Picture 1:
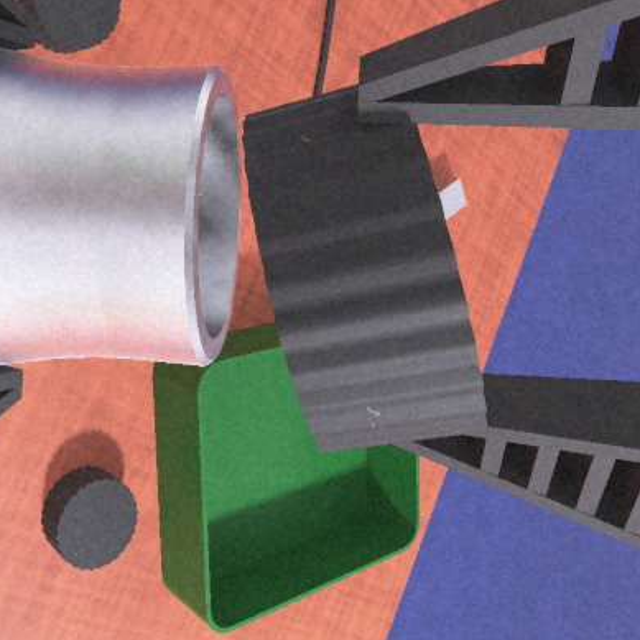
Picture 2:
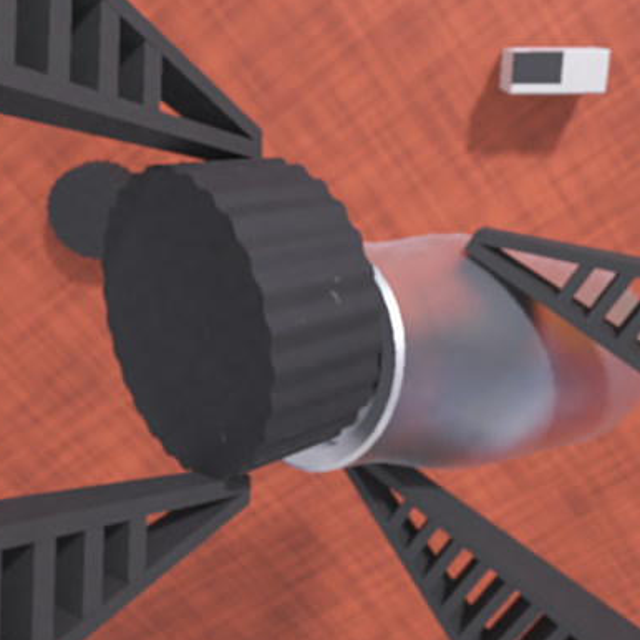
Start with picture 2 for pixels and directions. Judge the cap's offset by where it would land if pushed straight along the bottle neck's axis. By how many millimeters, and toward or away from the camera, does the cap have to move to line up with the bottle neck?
2.5 mm away from the camera.
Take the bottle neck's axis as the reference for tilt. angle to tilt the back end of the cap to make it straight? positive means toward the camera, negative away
+8.8°
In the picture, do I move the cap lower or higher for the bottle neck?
Move it lower in the picture.
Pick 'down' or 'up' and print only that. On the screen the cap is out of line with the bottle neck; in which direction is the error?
up
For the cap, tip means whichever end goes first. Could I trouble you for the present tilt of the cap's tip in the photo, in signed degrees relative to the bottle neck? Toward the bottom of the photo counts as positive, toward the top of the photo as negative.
-12.8°
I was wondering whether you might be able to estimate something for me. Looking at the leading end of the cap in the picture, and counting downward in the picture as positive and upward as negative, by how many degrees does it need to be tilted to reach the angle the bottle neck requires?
+12.8°
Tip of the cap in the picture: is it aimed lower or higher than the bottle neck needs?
higher
